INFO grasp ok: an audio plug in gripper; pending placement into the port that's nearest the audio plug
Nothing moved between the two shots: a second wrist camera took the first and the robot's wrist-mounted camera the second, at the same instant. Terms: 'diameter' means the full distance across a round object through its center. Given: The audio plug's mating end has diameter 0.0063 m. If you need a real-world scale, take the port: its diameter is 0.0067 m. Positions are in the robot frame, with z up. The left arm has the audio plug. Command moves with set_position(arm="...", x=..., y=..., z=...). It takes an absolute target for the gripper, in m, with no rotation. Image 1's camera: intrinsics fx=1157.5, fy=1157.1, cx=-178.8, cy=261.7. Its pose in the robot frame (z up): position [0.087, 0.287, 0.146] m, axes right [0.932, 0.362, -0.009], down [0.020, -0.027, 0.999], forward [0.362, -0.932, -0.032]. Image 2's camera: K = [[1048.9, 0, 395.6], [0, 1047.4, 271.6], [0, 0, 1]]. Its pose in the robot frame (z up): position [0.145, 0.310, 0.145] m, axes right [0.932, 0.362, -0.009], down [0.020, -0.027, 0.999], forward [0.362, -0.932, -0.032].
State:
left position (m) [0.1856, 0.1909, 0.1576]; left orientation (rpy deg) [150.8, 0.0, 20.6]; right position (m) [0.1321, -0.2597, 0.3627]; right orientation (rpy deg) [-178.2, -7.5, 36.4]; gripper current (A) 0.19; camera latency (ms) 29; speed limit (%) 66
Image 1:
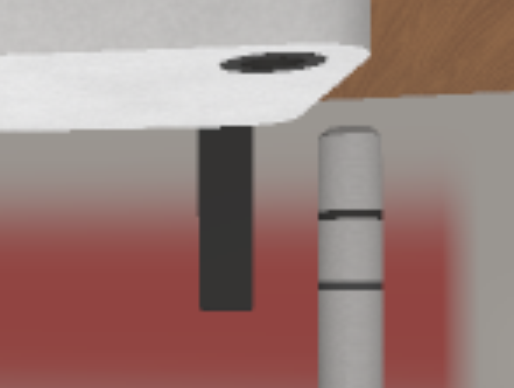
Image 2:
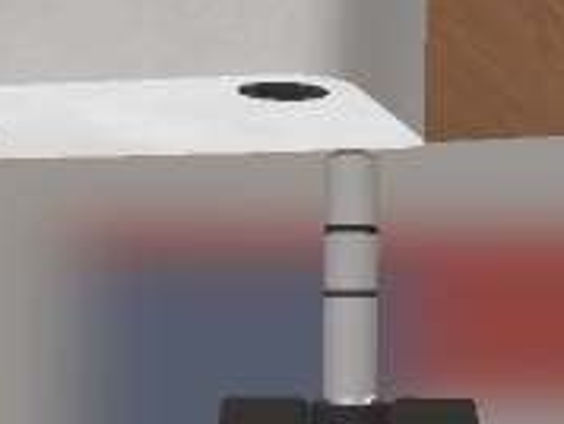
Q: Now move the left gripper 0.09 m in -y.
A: set_position(arm="left", x=0.1856, y=0.1009, z=0.1576)
